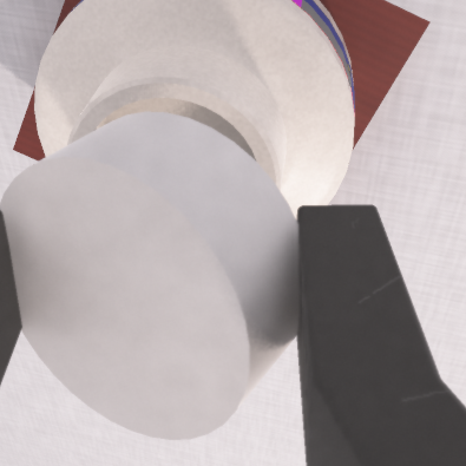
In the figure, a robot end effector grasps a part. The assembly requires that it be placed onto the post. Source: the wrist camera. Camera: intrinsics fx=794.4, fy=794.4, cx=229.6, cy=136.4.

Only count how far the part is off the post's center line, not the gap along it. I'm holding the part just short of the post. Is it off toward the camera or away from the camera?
It's off toward the camera.
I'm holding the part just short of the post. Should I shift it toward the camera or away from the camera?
I should shift it away from the camera.
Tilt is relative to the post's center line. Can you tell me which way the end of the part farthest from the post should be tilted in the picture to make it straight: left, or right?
Right
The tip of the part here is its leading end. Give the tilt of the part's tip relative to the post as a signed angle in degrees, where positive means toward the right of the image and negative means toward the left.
+23°
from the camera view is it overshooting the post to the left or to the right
to the right
